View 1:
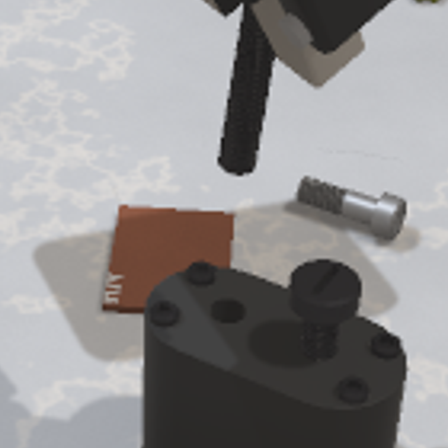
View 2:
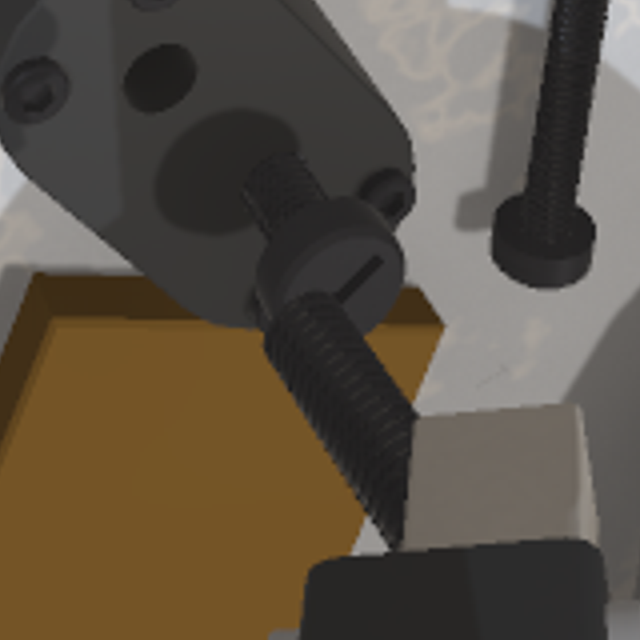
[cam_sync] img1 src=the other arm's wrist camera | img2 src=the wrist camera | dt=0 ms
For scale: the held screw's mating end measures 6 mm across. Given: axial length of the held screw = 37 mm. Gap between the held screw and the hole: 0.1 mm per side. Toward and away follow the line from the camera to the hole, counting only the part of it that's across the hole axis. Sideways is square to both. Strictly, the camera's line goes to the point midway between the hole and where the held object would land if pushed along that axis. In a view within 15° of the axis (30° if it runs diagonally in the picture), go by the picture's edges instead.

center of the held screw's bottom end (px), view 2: [300, 325]

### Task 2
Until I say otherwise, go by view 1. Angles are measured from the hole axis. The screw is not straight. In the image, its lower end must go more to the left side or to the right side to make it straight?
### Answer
right
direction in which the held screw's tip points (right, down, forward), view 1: [-0.15, 0.78, 0.61]
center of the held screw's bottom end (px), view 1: [236, 165]
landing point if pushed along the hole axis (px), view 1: [227, 311]
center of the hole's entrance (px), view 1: [227, 311]
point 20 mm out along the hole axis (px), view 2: [249, 236]
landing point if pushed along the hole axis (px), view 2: [160, 79]
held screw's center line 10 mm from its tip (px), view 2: [370, 429]
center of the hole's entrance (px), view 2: [160, 78]
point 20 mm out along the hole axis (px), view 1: [233, 214]

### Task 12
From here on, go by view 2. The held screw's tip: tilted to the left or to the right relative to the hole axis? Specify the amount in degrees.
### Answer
left, 3.4 deg

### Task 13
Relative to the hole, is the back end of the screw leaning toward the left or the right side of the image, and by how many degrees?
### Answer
Toward the right side, 3.4 degrees
